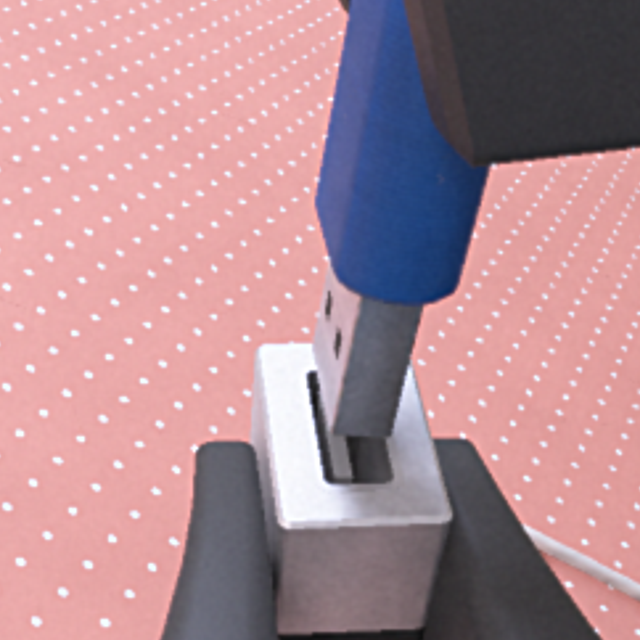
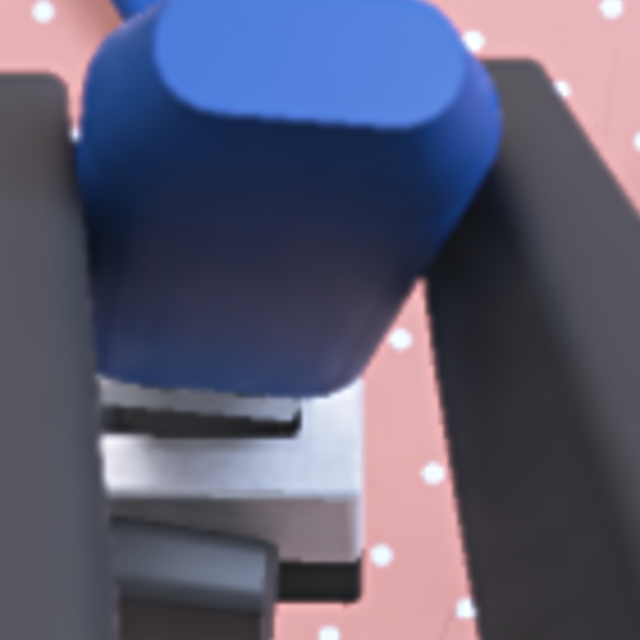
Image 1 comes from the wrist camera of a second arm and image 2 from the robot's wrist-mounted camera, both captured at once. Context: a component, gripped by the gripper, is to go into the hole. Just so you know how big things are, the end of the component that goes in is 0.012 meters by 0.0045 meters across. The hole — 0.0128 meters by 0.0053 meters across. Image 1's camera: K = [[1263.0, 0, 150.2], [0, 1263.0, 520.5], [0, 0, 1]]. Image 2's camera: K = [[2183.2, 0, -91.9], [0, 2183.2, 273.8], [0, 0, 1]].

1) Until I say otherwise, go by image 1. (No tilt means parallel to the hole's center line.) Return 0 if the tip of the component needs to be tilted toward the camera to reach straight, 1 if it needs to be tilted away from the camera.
1
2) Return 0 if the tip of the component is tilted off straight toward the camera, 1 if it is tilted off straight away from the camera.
0
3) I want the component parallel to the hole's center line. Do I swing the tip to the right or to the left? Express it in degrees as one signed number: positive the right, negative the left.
+4
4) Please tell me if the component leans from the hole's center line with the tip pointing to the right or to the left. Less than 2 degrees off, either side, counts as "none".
left
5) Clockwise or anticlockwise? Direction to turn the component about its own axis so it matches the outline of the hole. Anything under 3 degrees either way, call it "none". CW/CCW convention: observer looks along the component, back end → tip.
none
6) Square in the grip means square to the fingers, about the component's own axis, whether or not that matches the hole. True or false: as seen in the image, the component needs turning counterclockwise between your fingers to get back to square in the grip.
True
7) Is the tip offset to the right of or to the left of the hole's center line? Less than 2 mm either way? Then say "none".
none
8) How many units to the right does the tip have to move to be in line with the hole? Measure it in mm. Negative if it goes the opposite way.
+0.2
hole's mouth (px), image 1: (347, 424)
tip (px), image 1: (349, 392)
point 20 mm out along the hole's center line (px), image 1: (377, 202)
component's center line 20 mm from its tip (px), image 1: (406, 135)
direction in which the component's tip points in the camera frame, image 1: [-0.09, 0.78, 0.62]
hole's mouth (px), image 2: (198, 399)
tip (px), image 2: (198, 378)
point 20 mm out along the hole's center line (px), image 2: (172, 265)
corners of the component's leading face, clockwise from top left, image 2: (104, 335), (297, 351), (294, 422), (98, 404)
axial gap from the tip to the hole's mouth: 3.1 mm
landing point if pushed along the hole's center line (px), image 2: (201, 397)
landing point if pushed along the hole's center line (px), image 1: (345, 422)
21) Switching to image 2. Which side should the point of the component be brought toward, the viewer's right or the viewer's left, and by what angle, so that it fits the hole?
The viewer's right, 8°
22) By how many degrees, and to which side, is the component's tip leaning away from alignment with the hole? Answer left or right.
8 degrees, left
